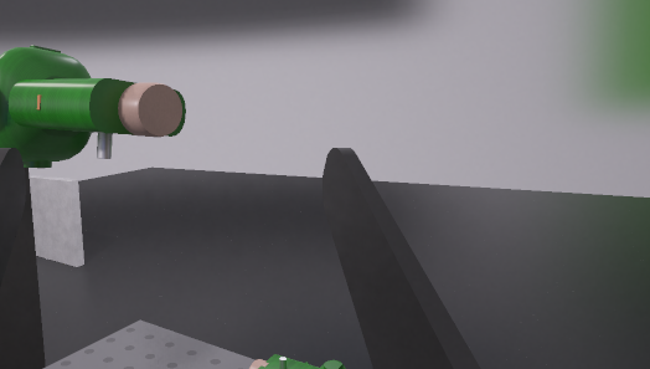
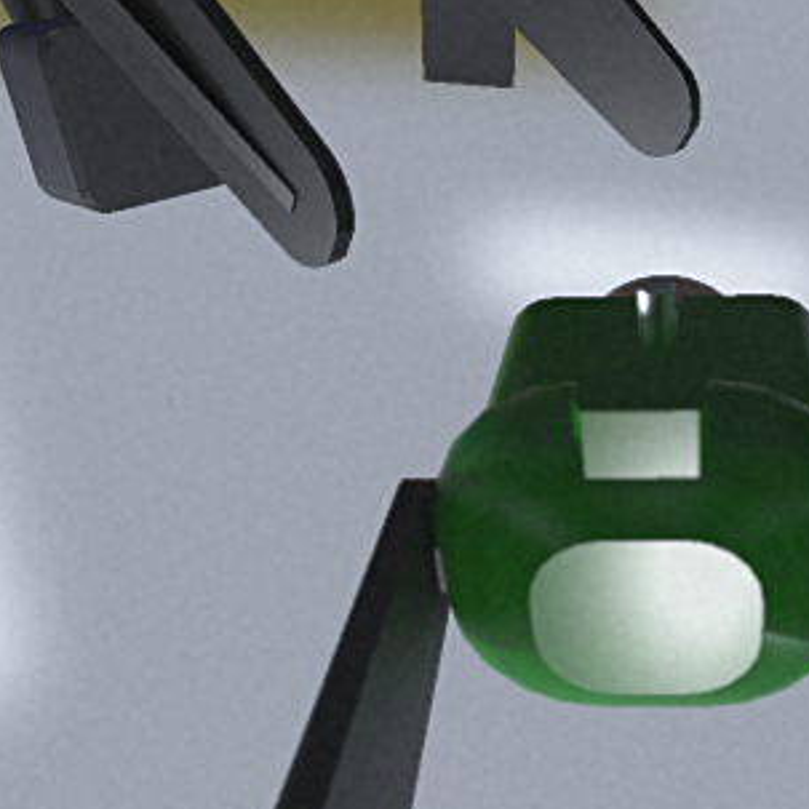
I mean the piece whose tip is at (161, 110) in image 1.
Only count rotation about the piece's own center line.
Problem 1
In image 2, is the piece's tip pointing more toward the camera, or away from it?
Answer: Away
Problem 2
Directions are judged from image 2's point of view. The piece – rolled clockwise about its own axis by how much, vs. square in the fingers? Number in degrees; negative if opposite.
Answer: -1.9
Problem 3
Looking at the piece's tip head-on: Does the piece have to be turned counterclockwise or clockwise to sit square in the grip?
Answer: Counterclockwise
